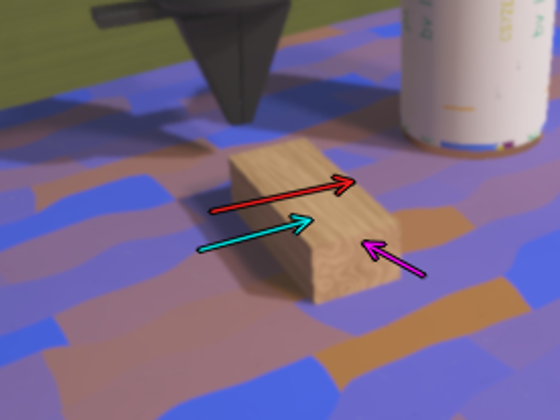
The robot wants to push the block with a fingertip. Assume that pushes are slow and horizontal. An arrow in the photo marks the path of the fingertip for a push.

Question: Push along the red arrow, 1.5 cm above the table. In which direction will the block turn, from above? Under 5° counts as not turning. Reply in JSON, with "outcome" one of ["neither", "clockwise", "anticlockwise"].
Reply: {"outcome": "clockwise"}
